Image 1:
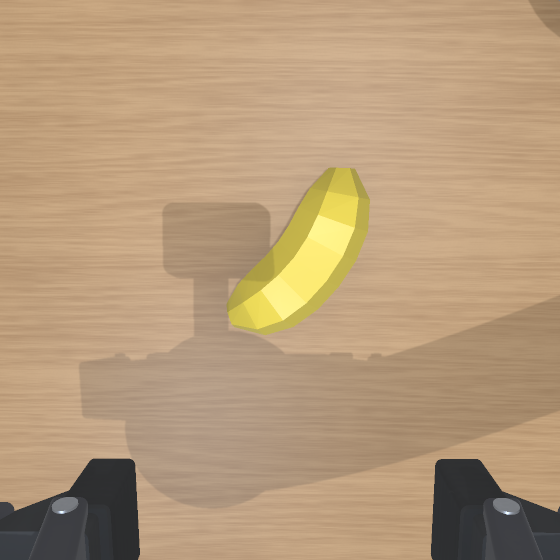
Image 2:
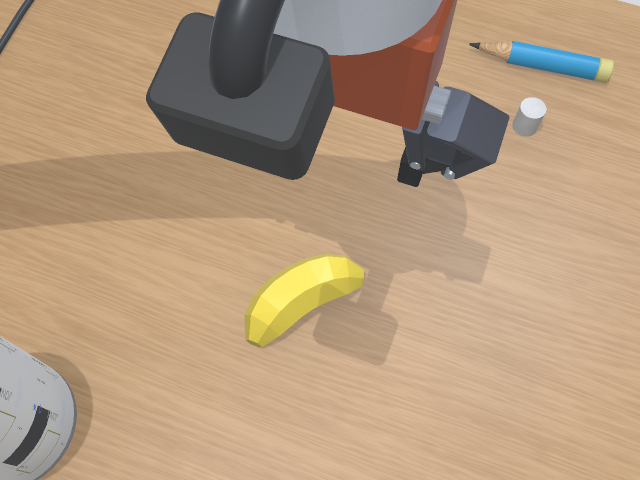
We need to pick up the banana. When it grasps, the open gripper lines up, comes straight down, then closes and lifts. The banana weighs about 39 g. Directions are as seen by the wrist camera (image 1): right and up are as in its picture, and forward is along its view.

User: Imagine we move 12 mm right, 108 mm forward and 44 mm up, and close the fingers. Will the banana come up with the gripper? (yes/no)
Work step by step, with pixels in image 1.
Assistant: Open fingertips: (231, 296) and (388, 296)
Their height above the table: 16 mm
Way in: clear.
The fingers overlap it by 12 mm from their tips.
They meet a corner or a slope.
That's too steep for friction to hold.
Answer: no

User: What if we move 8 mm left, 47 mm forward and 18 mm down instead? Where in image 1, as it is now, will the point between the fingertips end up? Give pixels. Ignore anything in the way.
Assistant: (258, 503)
